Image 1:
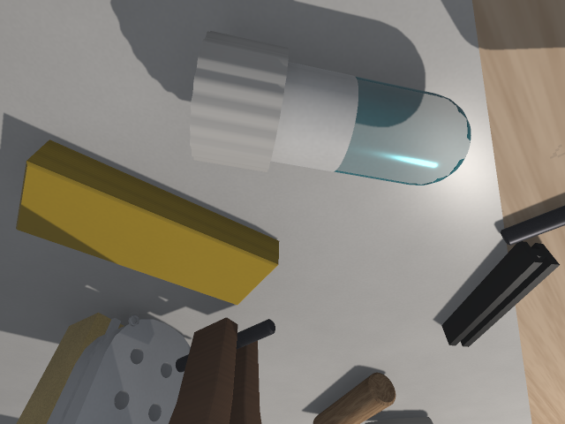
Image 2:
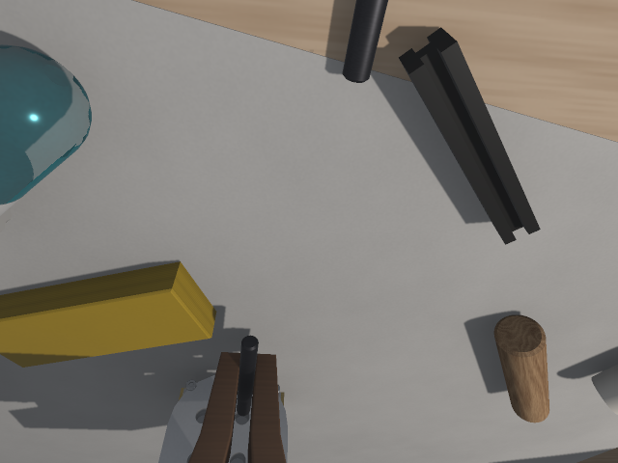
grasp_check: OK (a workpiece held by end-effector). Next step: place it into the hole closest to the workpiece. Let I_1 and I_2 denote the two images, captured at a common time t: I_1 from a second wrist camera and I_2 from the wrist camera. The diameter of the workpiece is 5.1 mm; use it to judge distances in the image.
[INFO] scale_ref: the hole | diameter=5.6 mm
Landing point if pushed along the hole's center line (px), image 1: (166, 369)
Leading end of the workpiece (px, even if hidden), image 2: (243, 409)
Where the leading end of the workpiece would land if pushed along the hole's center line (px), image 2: (242, 416)
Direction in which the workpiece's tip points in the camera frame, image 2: [-0.16, 0.78, 0.61]
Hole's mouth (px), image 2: (242, 416)
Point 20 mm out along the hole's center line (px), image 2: (245, 395)
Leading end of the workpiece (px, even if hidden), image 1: (179, 365)
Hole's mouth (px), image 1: (166, 369)
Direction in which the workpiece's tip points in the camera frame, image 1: [-0.82, 0.47, 0.33]
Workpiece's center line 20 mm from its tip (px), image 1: (218, 349)

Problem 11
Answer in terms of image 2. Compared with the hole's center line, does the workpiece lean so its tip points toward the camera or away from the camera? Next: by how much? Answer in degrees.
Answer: Toward, 4°

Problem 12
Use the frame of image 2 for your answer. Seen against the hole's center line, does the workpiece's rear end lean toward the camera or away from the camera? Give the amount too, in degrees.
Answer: Away, 4°

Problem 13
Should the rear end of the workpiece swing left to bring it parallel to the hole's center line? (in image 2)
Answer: No
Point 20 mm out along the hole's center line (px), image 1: (204, 357)

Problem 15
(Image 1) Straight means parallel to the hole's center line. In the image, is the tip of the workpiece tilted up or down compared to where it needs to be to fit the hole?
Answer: down

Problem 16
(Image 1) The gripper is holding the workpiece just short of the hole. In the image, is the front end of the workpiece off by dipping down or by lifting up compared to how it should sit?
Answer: down
